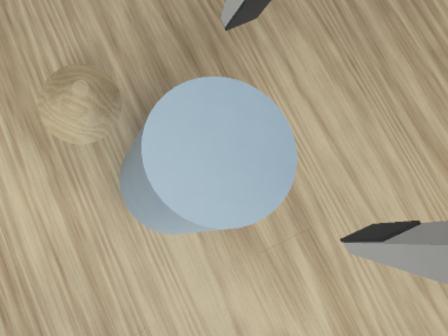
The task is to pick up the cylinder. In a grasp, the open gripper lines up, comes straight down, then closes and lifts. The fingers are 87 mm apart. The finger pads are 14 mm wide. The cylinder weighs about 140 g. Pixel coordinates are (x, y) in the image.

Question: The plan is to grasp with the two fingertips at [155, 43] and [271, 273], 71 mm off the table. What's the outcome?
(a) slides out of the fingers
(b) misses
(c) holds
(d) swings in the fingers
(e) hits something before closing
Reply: c
